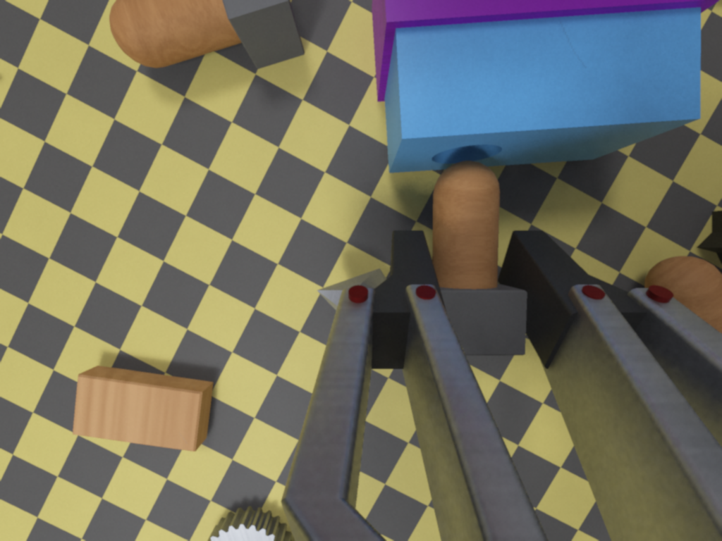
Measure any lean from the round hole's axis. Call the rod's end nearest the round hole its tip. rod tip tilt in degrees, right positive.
3.5
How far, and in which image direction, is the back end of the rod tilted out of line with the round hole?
3.5° to the left
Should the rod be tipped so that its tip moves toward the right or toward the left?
Its tip should move toward the left.
